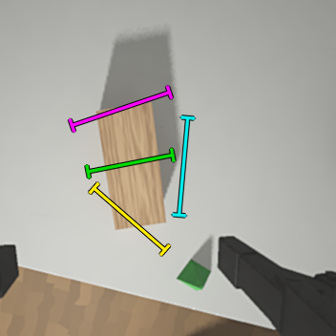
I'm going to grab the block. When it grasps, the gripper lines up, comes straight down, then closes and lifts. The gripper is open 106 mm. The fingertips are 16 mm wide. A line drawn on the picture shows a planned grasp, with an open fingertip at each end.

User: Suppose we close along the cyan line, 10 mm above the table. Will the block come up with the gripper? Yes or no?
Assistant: No
